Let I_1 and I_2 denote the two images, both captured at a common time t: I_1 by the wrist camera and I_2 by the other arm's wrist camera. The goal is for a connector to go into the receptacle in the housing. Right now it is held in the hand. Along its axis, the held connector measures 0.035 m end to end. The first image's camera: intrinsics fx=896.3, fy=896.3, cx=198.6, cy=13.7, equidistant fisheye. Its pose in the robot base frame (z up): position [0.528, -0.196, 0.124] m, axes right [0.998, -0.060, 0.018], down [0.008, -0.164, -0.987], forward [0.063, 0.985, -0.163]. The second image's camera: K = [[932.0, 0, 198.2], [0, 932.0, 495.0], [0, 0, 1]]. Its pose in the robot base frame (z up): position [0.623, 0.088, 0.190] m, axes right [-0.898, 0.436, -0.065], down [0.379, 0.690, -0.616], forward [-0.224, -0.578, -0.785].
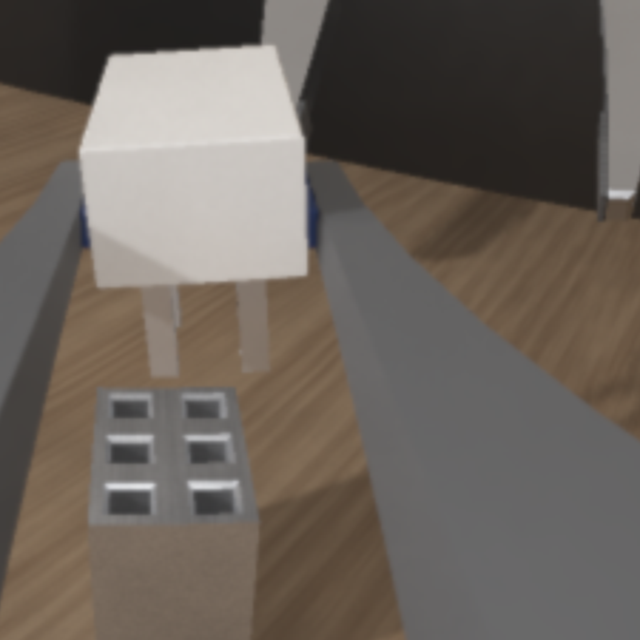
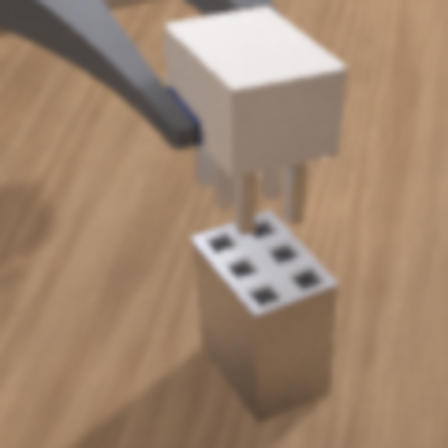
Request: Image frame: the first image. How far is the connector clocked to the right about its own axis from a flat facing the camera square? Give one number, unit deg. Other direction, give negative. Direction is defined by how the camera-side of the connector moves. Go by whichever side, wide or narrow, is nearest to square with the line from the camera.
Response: -2

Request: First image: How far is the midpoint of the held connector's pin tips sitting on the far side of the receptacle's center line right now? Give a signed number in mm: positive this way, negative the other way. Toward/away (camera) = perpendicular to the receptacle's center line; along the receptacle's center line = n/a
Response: 3.8

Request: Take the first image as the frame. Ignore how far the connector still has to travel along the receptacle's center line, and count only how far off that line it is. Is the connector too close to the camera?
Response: No.

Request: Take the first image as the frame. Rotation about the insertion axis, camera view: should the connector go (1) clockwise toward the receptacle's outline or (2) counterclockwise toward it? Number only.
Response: 2

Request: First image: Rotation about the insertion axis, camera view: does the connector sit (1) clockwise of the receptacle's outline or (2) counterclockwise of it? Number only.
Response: 1

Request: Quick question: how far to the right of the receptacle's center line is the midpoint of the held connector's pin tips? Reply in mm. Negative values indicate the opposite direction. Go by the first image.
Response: 5.5

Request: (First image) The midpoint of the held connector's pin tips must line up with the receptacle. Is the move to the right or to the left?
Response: left

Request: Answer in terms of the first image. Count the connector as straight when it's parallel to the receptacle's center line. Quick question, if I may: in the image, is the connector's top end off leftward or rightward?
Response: It is off 5° leftward.

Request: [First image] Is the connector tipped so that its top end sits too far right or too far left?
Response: left

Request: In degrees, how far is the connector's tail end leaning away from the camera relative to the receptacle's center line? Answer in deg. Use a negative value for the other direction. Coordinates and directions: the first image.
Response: -4

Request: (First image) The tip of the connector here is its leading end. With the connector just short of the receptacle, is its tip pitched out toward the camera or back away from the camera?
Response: Back away from the camera
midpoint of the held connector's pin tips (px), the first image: [209, 318]
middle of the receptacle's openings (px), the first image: [169, 449]
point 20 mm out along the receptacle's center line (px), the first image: [170, 338]
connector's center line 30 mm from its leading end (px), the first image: [194, 127]
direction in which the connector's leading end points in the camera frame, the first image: [0.07, 0.97, 0.24]
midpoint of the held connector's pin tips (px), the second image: [247, 201]
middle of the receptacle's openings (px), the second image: [263, 260]
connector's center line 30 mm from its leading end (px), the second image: [250, 71]
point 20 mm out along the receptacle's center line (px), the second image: [262, 192]
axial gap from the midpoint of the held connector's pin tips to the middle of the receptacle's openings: 21.4 mm
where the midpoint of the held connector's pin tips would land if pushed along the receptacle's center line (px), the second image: [249, 274]
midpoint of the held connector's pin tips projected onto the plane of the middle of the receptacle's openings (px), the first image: [206, 435]
